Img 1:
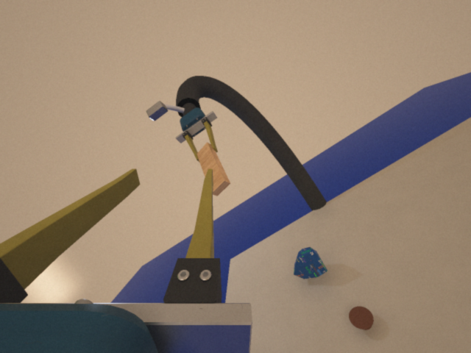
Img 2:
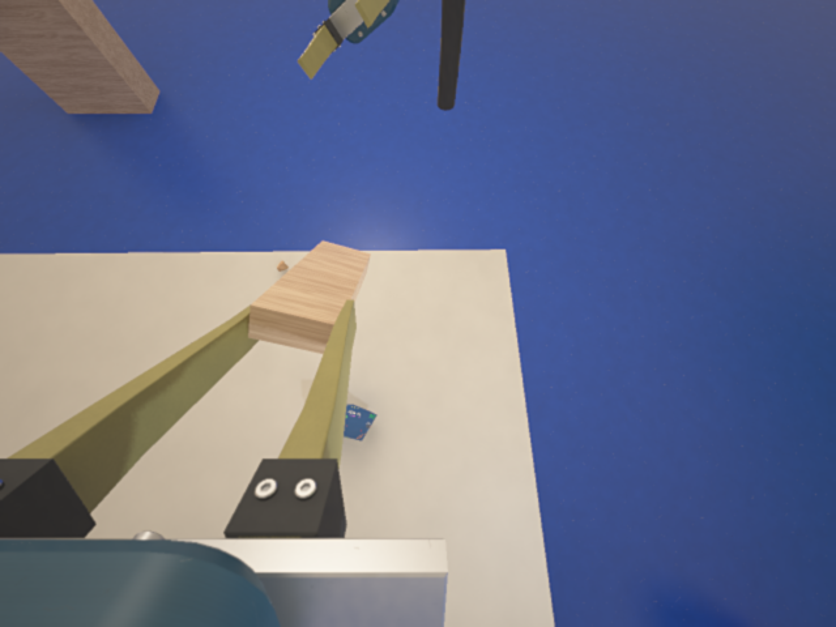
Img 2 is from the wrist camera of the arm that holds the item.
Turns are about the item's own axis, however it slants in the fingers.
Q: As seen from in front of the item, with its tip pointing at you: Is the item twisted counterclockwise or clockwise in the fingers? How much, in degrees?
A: 16 degrees counterclockwise
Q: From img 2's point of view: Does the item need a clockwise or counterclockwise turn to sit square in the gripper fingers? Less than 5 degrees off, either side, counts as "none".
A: counterclockwise
